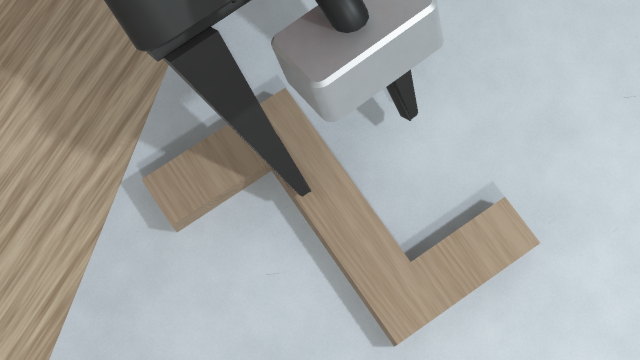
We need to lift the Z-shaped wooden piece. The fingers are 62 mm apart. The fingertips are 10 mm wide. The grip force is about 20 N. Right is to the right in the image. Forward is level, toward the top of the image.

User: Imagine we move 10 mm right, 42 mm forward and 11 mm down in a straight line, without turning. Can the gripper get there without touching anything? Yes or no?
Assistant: No
